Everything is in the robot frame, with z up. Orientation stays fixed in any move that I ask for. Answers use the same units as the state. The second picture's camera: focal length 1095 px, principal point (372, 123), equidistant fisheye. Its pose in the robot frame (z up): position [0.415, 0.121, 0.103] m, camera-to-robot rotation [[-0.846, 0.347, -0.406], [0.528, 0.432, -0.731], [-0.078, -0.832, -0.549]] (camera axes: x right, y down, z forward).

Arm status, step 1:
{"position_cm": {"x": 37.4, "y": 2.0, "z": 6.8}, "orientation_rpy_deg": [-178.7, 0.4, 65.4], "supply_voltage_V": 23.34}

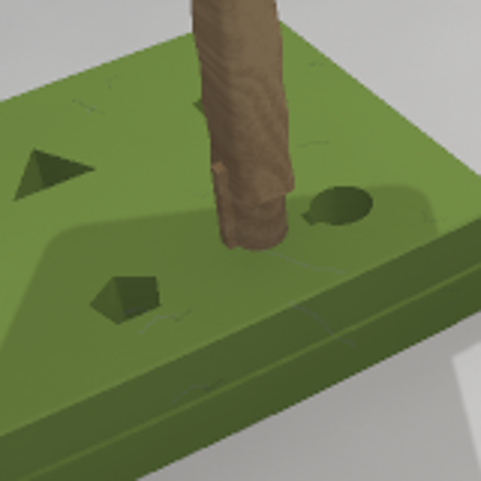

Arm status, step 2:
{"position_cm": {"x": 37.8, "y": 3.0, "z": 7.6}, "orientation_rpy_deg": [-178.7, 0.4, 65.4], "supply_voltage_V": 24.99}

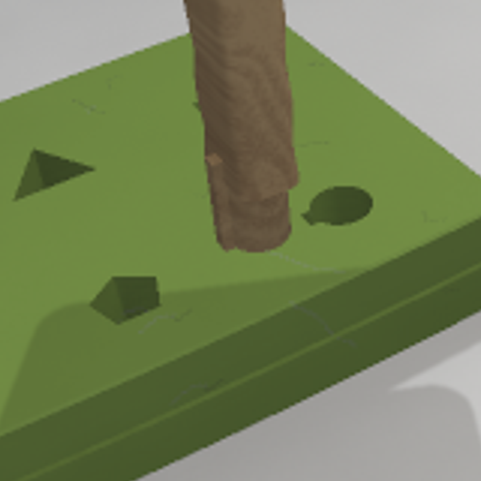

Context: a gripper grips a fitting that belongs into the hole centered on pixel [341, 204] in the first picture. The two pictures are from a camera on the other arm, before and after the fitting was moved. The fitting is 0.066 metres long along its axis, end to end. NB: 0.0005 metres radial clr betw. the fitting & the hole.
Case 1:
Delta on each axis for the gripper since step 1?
{"x": 0.4, "y": 1.0, "z": 0.8}
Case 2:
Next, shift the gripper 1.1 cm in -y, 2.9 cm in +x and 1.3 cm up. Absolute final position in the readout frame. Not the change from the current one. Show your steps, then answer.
Now at {"x": 37.8, "y": 3.0, "z": 7.6}
Move by {"x": 2.9, "y": -1.1, "z": 1.3}
x: 37.8 + 2.9 = 40.7
y: 3.0 - 1.1 = 1.9
z: 7.6 + 1.3 = 8.9
=> {"x": 40.7, "y": 1.9, "z": 8.9}
